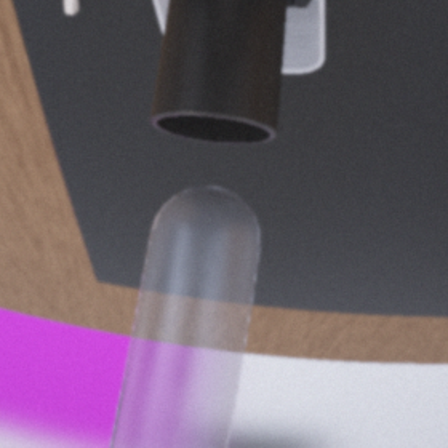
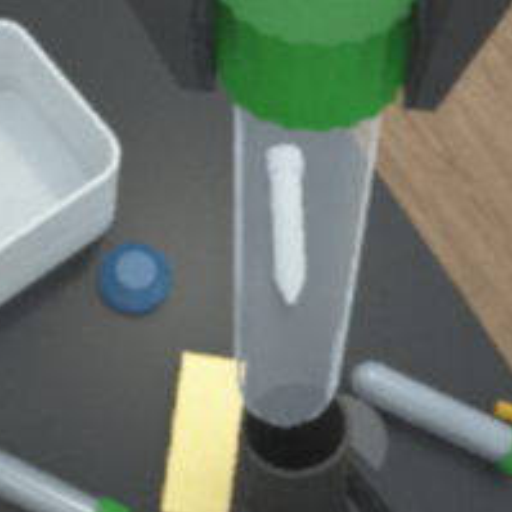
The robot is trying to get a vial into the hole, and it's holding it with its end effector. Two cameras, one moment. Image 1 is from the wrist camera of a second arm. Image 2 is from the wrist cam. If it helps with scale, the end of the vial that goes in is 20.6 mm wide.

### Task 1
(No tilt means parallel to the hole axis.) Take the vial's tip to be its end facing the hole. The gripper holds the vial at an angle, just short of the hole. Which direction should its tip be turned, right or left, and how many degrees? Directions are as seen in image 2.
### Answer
Right, 3 degrees

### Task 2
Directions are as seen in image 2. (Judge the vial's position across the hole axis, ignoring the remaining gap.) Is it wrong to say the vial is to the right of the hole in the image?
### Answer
Yes

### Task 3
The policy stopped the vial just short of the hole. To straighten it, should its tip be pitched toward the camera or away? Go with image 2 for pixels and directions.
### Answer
Its tip should be pitched toward the camera.

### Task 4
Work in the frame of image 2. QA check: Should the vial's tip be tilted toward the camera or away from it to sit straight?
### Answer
The tip should be tilted 3° toward the camera.

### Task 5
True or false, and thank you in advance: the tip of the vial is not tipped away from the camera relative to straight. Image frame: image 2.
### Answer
False
